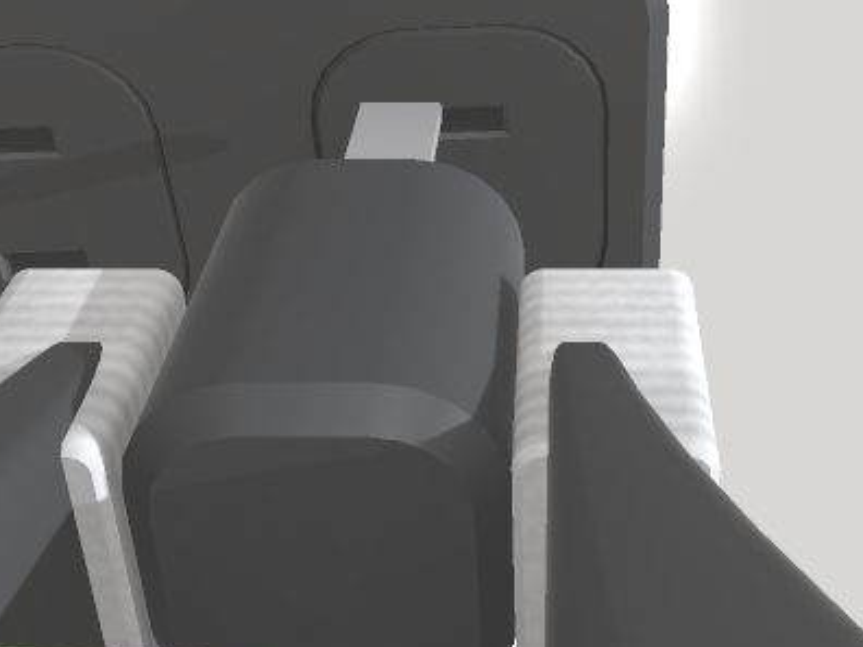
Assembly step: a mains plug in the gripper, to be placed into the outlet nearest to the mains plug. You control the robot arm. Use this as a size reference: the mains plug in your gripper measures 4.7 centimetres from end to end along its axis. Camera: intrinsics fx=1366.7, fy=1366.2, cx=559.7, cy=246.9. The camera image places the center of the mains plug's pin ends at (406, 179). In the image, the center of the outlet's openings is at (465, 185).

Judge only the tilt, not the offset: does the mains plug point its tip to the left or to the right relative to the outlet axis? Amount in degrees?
Right, 4 degrees
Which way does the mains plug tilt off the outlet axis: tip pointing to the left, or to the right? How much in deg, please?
Right, 4 degrees
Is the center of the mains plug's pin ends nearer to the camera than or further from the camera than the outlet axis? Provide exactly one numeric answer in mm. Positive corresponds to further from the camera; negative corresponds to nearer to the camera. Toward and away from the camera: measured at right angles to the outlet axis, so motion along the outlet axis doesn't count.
-2.8
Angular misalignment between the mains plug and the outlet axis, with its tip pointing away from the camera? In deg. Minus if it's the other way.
+7
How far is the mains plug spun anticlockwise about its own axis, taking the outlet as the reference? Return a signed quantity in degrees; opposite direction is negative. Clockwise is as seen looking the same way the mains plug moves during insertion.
-1
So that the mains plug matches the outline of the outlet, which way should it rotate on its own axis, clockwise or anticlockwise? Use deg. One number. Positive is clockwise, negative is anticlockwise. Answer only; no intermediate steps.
-1
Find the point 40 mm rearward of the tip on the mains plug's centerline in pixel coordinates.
(338, 504)
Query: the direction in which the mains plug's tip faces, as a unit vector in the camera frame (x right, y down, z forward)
[0.00, -0.51, 0.86]
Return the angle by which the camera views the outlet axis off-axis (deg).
35 degrees
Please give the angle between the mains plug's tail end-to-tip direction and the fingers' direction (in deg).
0 degrees
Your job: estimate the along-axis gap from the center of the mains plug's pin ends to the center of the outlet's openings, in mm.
3.4 mm
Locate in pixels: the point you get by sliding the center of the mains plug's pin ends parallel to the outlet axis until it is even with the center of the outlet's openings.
(407, 157)
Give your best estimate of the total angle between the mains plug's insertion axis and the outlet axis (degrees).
8 degrees
